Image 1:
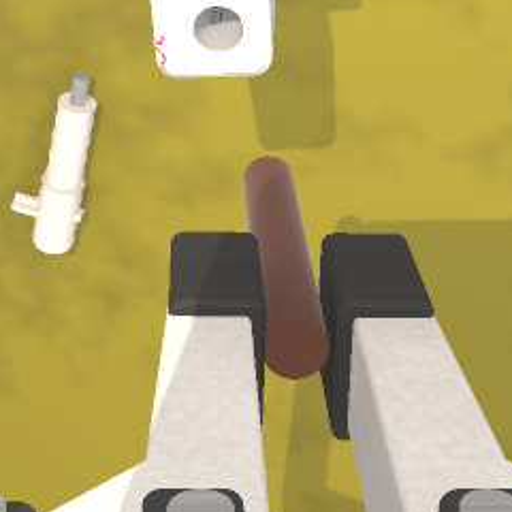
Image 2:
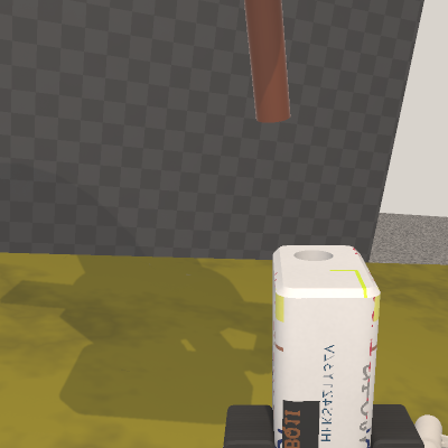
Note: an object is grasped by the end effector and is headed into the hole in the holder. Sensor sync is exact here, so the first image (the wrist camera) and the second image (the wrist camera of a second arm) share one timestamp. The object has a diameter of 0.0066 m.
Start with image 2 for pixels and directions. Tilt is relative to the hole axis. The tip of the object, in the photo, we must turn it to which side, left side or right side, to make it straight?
left

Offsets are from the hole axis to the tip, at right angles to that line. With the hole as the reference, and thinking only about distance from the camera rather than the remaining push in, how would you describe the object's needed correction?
Closer to the camera

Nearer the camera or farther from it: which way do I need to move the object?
Nearer the camera.

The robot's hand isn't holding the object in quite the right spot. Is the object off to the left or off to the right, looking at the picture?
It's off to the left.

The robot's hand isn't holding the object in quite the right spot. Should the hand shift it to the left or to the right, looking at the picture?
It should shift it to the right.

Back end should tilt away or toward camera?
away

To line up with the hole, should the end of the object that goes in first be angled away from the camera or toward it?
toward

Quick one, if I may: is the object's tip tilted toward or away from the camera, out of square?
Away
